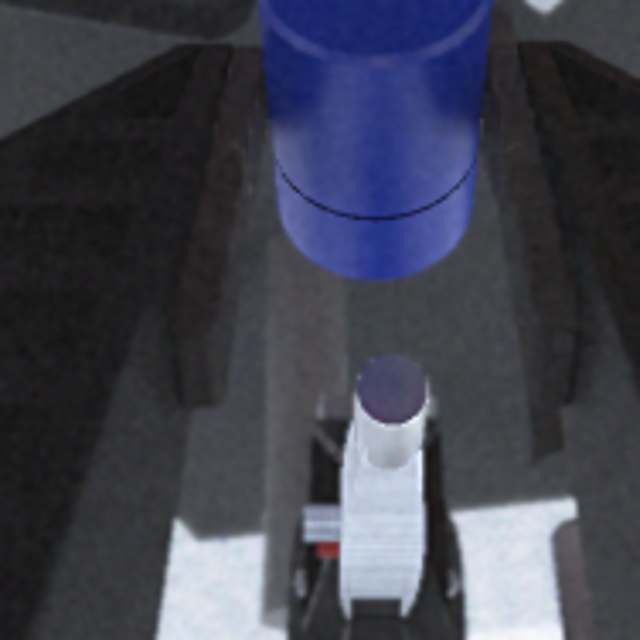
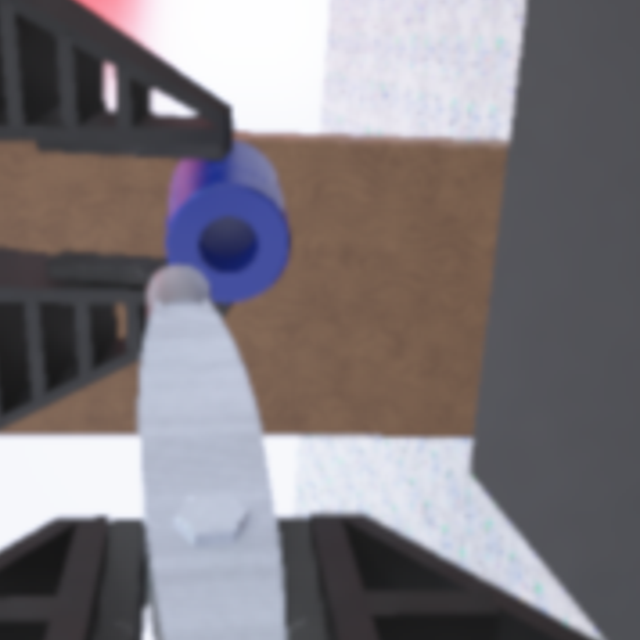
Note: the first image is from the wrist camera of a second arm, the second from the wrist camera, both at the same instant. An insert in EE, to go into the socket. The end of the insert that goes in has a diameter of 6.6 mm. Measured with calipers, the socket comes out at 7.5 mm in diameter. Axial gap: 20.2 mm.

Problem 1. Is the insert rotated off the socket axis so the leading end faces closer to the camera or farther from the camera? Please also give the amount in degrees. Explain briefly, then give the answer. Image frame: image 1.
Leading end at [392, 388]
50 mm back along its center line: [377, 564]
If it were straight, that would be at [388, 594]
The difference has a component of 29.6 px farther from the camera
At about 9.41 px/mm, that's 29.6 / 9.41 = 3.1 mm
Its rear end leans asin(3.1 / 50) = 4° that way, so its leading end points closer to the camera
Answer: Closer, 4°
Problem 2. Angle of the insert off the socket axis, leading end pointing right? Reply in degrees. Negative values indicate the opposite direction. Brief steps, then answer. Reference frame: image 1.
Leading end at [392, 388]
50 mm back along its center line: [377, 564]
If it were straight, that would be at [388, 594]
The difference has a component of 12.0 px left
At about 8.36 px/mm, that's 12.0 / 8.36 = 1.4 mm
Its rear end leans asin(1.4 / 50) = 2° that way, so its leading end points right
Answer: +2
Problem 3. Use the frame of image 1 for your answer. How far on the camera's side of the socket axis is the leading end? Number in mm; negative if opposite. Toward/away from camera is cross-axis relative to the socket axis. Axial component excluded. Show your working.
Image 1: leading end at [392, 388], socket at [375, 195]
Image 2: leading end at [178, 293], socket at [228, 245]
Let g be the gap along the axis, d the offset away from image 1's camera, and s the offset to the right in image 1
s ≈ 1.5 mm
In image 1 it looks 16.5 mm out along the axis: 0.59 g - 0.81 d + 0.01 s = 16.5
In image 2 it looks -5.6 mm across the axis (right is positive): 1.0 d + 0.05 s = -5.6
Solving: g = 20.1 mm, d = -5.7 mm
Answer: +5.7
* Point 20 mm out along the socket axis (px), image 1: [375, 326]
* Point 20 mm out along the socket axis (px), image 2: [232, 304]
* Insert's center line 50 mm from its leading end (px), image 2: [213, 582]
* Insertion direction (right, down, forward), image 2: [-0.02, -0.42, 0.91]
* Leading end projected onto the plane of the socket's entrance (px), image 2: [181, 234]
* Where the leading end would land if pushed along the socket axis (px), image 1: [394, 258]
